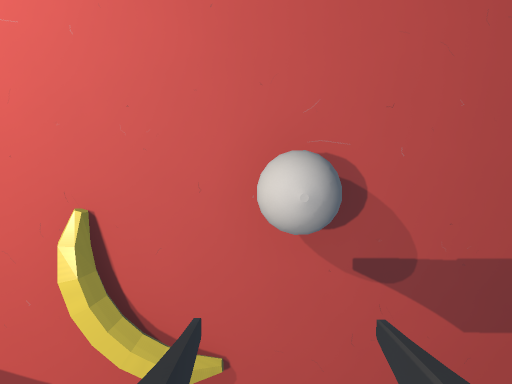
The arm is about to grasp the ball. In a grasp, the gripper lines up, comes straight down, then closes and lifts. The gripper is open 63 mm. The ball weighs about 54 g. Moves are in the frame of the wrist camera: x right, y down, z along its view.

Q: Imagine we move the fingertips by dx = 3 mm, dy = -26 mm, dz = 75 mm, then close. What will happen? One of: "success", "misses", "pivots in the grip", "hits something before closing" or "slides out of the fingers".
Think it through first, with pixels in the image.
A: Open fingertips: (228, 229) and (335, 230)
Their height above the table: 55 mm
Way in: clear.
Between the pads: nothing. They close 4 mm short of it.
Answer: misses
